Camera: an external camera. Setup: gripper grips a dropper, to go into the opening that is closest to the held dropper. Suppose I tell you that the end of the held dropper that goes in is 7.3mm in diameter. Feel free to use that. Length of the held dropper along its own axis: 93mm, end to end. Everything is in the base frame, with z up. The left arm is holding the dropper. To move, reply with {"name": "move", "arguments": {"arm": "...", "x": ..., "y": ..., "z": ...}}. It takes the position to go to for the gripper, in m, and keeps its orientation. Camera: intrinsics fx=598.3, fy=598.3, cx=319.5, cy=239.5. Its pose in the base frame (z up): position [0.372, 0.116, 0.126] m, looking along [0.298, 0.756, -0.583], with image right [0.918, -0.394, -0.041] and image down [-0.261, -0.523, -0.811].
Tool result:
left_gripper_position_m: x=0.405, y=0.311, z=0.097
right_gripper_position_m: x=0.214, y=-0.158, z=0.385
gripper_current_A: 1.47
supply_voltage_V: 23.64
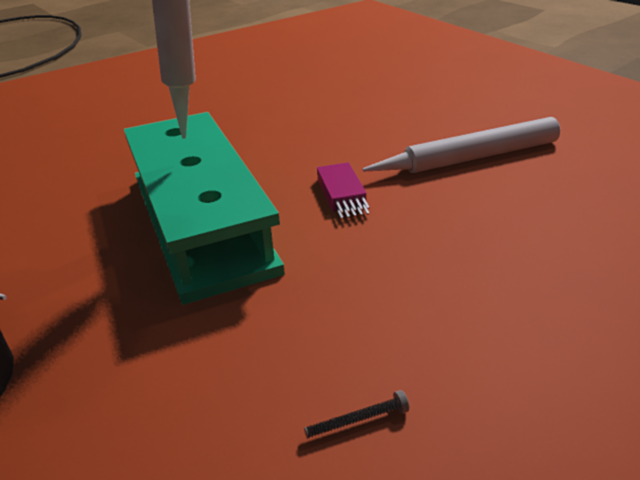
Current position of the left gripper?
x=0.405, y=0.311, z=0.097

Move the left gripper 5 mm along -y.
{"name": "move", "arguments": {"arm": "left", "x": 0.405, "y": 0.306, "z": 0.097}}

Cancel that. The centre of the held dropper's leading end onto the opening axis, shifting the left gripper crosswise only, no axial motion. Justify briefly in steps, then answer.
Now at x=0.405, y=0.311, z=0.097
Move by x=0.001, y=0.000, z=0.000
x: 0.405 + 0.001 = 0.406
y: 0.311 + 0.000 = 0.311
z: 0.097 + 0.000 = 0.097
Final answer: {"name": "move", "arguments": {"arm": "left", "x": 0.406, "y": 0.311, "z": 0.097}}
